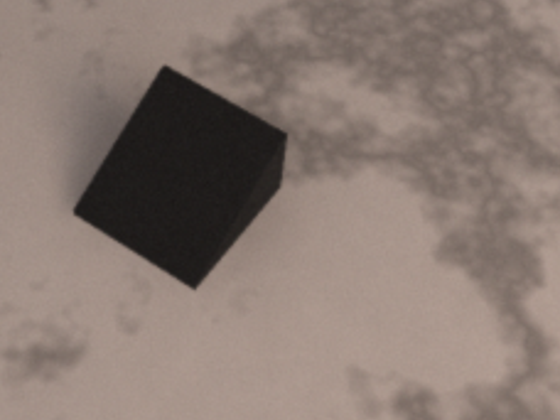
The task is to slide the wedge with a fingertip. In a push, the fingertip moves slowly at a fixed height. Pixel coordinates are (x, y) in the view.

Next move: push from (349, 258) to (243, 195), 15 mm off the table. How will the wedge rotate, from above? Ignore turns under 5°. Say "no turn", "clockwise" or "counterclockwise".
no turn
